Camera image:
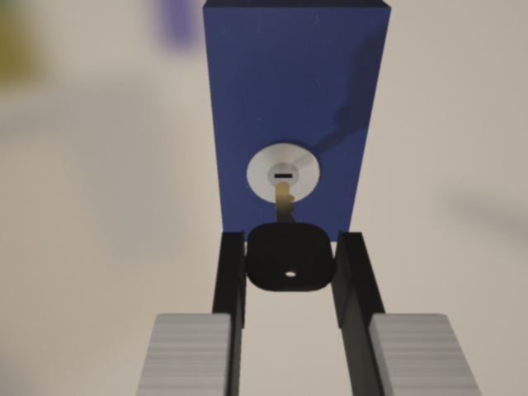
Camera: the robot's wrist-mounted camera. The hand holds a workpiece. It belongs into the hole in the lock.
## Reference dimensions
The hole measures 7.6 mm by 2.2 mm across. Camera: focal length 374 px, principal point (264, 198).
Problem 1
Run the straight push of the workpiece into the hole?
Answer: Yes. It's lined up and straight, so push it straight in.
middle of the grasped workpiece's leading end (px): (283, 183)
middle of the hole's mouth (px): (283, 175)
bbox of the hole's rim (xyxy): [274, 173, 292, 178]
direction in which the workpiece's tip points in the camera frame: [0.00, -0.61, 0.79]
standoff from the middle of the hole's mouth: 5 mm
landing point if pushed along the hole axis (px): (283, 175)
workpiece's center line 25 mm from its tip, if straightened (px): (286, 224)
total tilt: 0°
